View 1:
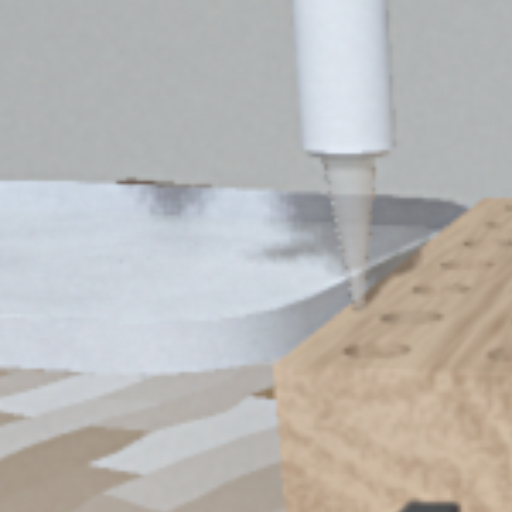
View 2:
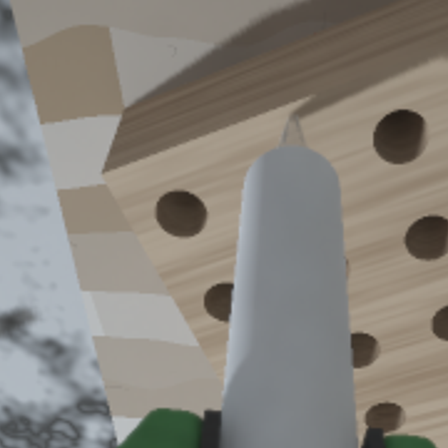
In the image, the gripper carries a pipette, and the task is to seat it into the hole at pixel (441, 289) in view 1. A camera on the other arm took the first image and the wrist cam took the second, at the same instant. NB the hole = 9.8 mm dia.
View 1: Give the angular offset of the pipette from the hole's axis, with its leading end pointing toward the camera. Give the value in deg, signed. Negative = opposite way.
0

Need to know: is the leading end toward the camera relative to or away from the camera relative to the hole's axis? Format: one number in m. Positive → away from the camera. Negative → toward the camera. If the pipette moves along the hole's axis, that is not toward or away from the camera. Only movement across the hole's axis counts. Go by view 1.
-0.0133

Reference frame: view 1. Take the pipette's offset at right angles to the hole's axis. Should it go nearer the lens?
No

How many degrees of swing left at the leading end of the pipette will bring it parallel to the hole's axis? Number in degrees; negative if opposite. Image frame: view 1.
0

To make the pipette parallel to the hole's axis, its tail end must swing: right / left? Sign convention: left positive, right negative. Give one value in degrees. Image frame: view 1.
0
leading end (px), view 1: [358, 308]
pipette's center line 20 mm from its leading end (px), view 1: [350, 183]
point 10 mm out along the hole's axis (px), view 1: [438, 230]
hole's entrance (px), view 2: [401, 137]
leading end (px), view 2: [293, 117]
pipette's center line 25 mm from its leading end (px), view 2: [292, 190]
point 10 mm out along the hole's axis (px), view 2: [406, 164]
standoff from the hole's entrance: 0.0002 m
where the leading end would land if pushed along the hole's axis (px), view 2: [293, 117]
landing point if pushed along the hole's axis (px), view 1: [358, 309]
